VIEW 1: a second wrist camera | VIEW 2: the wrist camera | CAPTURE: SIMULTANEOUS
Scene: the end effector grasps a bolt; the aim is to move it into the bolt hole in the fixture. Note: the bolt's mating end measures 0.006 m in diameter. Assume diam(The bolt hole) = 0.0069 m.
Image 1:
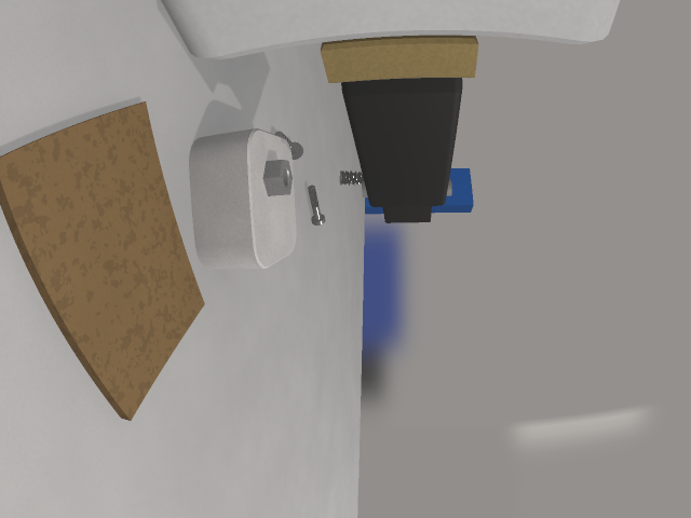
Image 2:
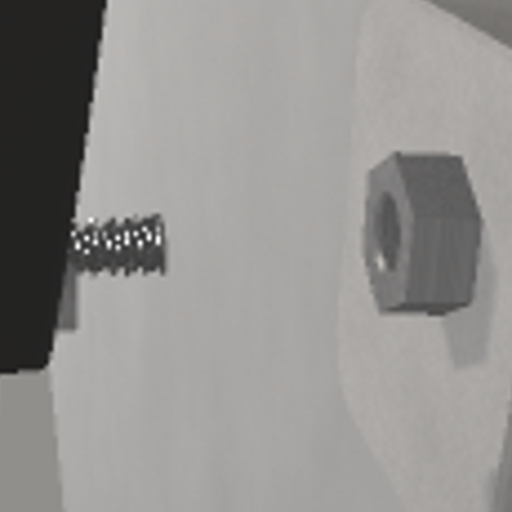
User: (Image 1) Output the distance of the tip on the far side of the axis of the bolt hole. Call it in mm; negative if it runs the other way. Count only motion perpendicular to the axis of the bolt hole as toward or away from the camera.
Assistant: 1.7
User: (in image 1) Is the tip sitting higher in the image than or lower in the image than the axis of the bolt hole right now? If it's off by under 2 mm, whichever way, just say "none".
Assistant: none
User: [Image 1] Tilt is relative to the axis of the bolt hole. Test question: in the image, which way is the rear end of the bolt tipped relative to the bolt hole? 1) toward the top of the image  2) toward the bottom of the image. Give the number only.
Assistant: 2
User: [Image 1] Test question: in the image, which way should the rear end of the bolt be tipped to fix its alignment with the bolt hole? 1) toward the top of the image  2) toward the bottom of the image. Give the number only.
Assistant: 1
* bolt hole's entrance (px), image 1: (286, 177)
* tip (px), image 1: (340, 177)
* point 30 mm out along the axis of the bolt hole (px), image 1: (362, 172)
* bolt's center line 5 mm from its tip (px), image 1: (353, 177)
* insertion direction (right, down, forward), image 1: [-0.99, 0.01, 0.14]
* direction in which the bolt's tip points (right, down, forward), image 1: [-1.00, -0.04, 0.03]
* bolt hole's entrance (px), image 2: (386, 234)
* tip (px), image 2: (164, 244)
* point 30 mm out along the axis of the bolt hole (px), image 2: (72, 230)
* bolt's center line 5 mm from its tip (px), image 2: (110, 247)
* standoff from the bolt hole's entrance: 21.2 mm
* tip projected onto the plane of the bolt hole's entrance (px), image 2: (380, 247)
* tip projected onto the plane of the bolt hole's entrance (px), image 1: (288, 181)
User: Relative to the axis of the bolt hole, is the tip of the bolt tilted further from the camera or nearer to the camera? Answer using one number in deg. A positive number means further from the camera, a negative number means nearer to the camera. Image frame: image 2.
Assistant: -6
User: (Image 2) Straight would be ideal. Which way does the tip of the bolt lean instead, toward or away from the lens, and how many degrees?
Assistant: Toward the lens, 6°
